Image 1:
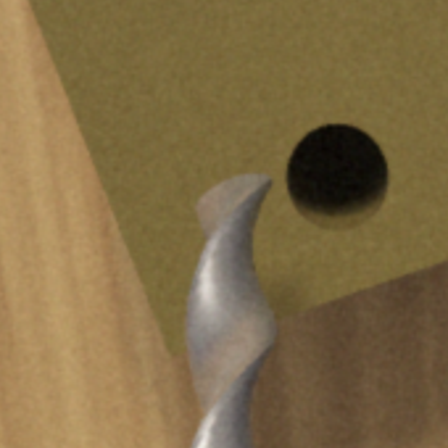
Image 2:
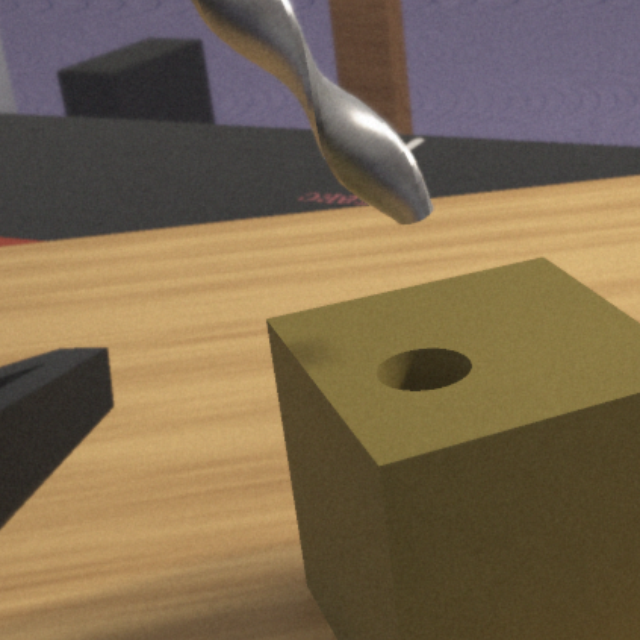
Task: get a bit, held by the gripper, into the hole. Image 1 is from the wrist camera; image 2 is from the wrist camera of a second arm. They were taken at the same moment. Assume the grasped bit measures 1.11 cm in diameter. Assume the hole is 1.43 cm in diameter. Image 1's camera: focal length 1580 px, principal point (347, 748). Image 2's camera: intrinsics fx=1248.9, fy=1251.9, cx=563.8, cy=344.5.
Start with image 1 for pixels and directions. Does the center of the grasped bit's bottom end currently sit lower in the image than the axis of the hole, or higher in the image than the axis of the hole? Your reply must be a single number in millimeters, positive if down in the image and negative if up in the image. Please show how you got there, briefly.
Leading end at (234, 195), hole at (337, 178)
Gap along the axis ≈ 19.8 mm
Pushed straight in, it lands at (243, 172)
Its miss has a component of 6.1 px up in the image
Scale that way ≈ 7.6 px/mm
Offset = 6.1 / 7.6 = 0.8 mm
So: -0.8
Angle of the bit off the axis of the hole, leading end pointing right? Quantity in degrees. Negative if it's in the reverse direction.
-1
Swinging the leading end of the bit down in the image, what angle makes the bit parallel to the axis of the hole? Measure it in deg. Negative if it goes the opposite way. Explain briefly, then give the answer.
Leading end at (234, 195)
30 mm back along its center line: (231, 373)
If it were straight, that would be at (216, 239)
The difference has a component of 143.4 px down in the image
At about 8.87 px/mm, that's 143.4 / 8.87 = 16.2 mm
Its tail end leans asin(16.2 / 30) = 33° that way, so its leading end points up in the image
So: 33
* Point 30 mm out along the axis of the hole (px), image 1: (336, 215)
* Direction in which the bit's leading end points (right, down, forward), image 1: [-0.02, -0.87, 0.49]
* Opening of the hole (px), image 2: (424, 368)
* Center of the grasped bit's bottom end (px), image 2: (414, 213)
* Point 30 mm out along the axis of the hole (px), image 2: (405, 174)
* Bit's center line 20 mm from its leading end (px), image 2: (329, 110)
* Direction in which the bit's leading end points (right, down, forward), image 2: [0.56, 0.70, 0.44]
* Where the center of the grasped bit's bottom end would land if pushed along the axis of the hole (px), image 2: (425, 332)
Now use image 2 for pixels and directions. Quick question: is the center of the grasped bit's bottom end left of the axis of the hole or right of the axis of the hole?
Right
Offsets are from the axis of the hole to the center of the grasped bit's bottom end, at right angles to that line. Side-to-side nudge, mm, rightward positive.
-0.7 mm
